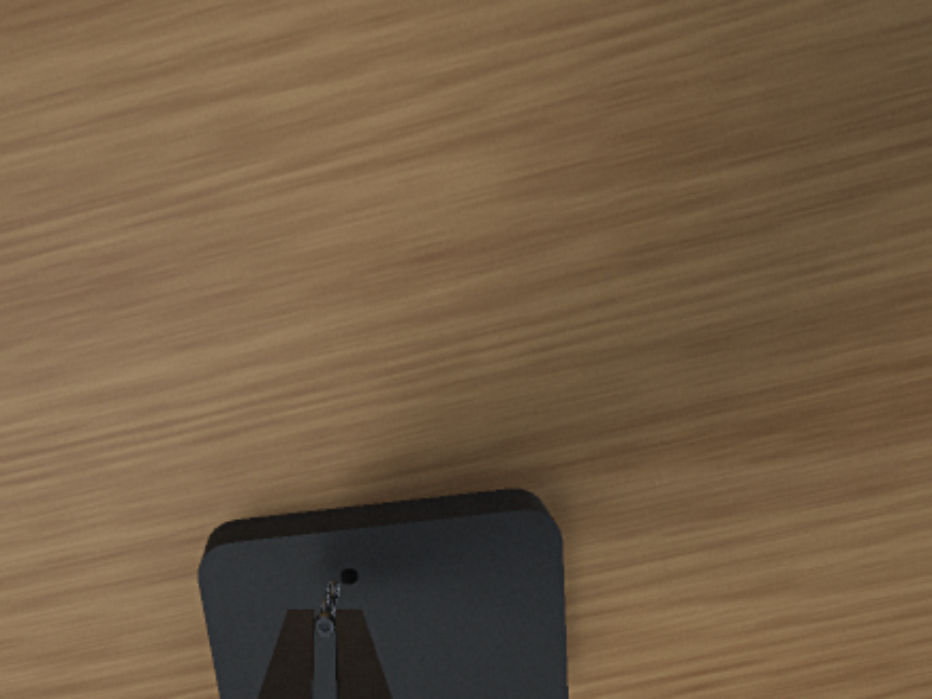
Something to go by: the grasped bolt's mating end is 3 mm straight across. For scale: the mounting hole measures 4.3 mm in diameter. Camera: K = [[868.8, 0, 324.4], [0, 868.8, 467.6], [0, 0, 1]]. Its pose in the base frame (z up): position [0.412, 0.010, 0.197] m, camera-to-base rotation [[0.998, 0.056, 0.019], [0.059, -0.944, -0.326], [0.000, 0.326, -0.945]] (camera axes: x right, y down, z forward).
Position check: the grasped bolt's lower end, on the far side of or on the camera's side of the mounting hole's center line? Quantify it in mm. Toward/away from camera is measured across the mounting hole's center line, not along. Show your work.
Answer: Tip at [333, 587], mounting hole at [349, 576]
Gap along the axis ≈ 4.5 mm
Pushed straight in, it lands at [333, 578]
Its miss has a component of 1.2 px away from the camera
Scale that way ≈ 3.89 px/mm
Offset = 1.2 / 3.89 = 0.3 mm
Answer: 0.3 mm to the far side
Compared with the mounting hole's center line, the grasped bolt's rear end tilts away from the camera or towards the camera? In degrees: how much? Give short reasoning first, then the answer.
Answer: Tip at [333, 587]
10 mm back along its center line: [328, 607]
If it were straight, that would be at [334, 608]
The difference has a component of 0.4 px towards the camera
At about 4.12 px/mm, that's 0.4 / 4.12 = 0.1 mm
Its rear end leans asin(0.1 / 10) = 1° that way, so its tip points away from the camera
Answer: 1° towards
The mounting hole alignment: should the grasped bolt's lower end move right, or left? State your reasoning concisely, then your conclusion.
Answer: Tip at [333, 587], mounting hole at [349, 576]
Gap along the axis ≈ 4.5 mm
Pushed straight in, it lands at [333, 578]
Its miss has a component of 15.9 px left
Scale that way ≈ 4.31 px/mm
Offset = 15.9 / 4.31 = 3.7 mm
Answer: Right
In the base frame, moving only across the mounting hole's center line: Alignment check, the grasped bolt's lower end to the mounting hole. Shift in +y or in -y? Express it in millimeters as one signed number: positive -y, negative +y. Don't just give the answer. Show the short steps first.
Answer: Move right ≈ 3.7 mm, along [0.99, 0.10, 0.00]
Move away from the camera ≈ -0.3 mm, along [0.10, -0.99, 0.00]
y: 3.7 × 0.1 + -0.3 × -0.99 = 0.7 mm
Answer: -0.7
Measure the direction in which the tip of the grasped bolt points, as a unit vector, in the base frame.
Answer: [0.11, 0.00, -0.99]
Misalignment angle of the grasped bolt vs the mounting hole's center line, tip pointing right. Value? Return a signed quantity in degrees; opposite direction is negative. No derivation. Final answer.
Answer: +6
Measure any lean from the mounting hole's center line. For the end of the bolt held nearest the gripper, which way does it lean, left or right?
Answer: left
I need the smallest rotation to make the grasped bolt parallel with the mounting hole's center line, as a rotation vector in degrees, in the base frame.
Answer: [0, 6, 0]
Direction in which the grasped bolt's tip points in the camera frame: [0.11, -0.32, 0.94]
